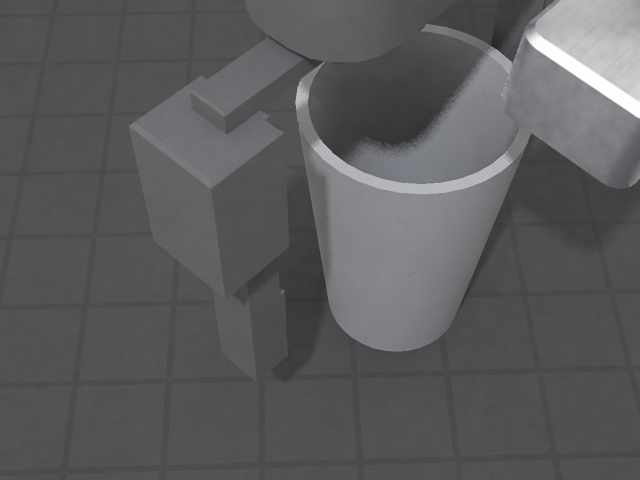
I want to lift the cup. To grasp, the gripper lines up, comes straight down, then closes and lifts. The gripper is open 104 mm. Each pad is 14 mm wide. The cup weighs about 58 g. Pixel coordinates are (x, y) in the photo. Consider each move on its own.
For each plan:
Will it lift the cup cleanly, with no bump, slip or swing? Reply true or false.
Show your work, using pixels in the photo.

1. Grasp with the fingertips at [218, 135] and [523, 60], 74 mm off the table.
Way in: clear.
The fingers overlap it by 24 mm from their tips.
They meet a corner or a slope.
That's too steep for friction to hold.
Answer: false

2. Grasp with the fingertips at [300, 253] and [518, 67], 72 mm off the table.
Way in: clear.
The fingers overlap it by 26 mm from their tips.
Width at the pads: 66 mm
Once gripped, the pads press on it head-on.
Weight: about 58 g
Center of mass: [402, 213], 0 mm horizontally from the middle of where it's gripped
The pads can hold that.
Answer: true

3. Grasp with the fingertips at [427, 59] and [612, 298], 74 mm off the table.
Way in: clear.
The fingers overlap it by 24 mm from their tips.
They only catch its edge, so the first finger pushes it aside.
Answer: false

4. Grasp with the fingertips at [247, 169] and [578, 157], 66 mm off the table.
Way in: clear.
The fingers overlap it by 32 mm from their tips.
Width at the pads: 66 mm
Once gripped, the pads press on it head-on.
Weight: about 58 g
Center of mass: [402, 213], 5 mm horizontally from the middle of where it's gripped
The pads can hold that.
Answer: true

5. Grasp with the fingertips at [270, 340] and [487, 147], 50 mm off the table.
Way in: clear.
The fingers overlap it by 48 mm from their tips.
Width at the pads: 64 mm
Once gripped, the pads press on it head-on.
Weight: about 58 g
Center of mass: [402, 213], 4 mm horizontally from the middle of where it's gripped
The pads can hold that.
Answer: true

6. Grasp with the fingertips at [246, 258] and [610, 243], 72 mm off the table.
Way in: clear.
The fingers overlap it by 26 mm from their tips.
They only catch its edge, so the first finger pushes it aside.
Answer: false

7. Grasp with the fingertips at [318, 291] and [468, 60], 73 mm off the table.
Way in: clear.
The fingers overlap it by 25 mm from their tips.
Width at the pads: 66 mm
Once gripped, the pads press on it head-on.
Weight: about 58 g
Center of mass: [402, 213], 1 mm horizontally from the middle of where it's gripped
The pads can hold that.
Answer: true
